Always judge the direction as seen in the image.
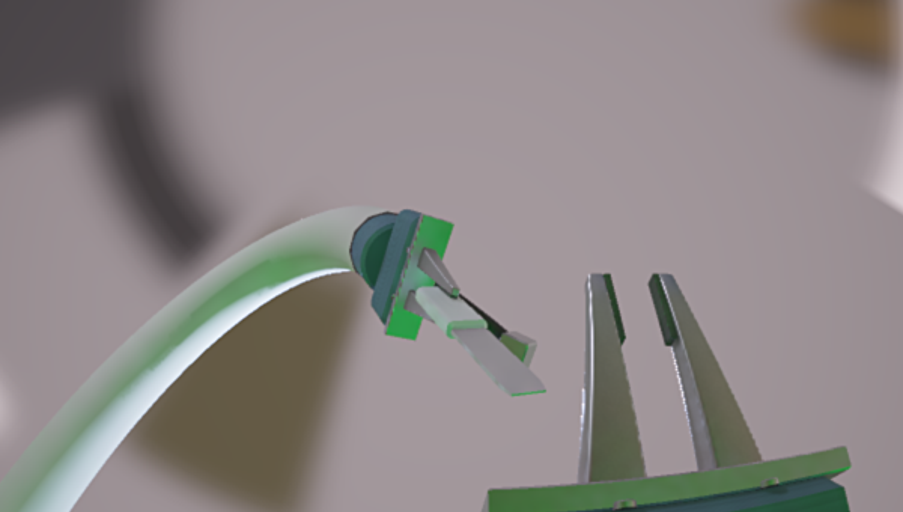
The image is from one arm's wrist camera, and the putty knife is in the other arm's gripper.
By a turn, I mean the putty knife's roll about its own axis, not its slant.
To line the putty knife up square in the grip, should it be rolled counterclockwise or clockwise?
clockwise
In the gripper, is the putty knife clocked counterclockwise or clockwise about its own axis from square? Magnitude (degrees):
counterclockwise, 15 degrees
